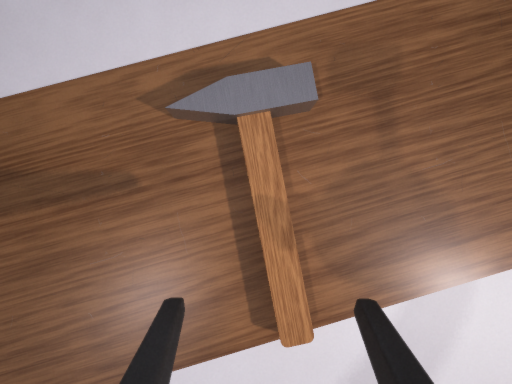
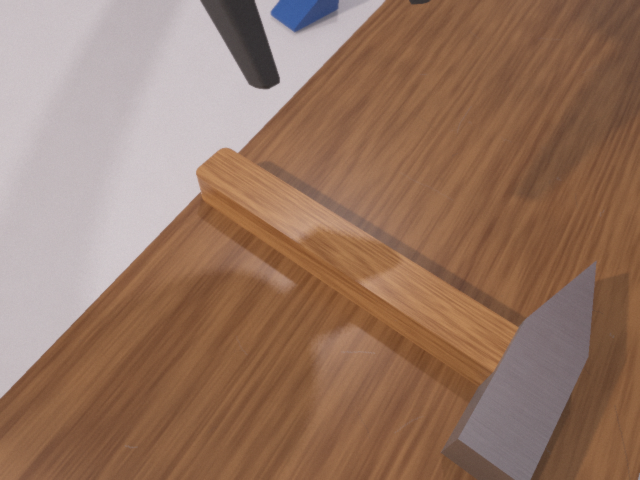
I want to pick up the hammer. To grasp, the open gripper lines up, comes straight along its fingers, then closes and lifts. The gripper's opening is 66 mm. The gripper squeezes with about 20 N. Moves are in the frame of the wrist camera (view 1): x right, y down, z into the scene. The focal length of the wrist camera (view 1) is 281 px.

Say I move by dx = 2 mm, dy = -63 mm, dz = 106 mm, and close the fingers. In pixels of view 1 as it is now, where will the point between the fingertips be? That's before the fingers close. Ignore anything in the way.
[265, 166]

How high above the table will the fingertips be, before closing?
12 mm

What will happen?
It swings in the fingers, since they grip too far from its center of mass.

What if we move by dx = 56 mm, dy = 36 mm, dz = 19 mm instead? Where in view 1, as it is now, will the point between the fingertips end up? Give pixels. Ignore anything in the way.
[391, 367]

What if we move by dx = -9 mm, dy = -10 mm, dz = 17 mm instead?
[248, 267]
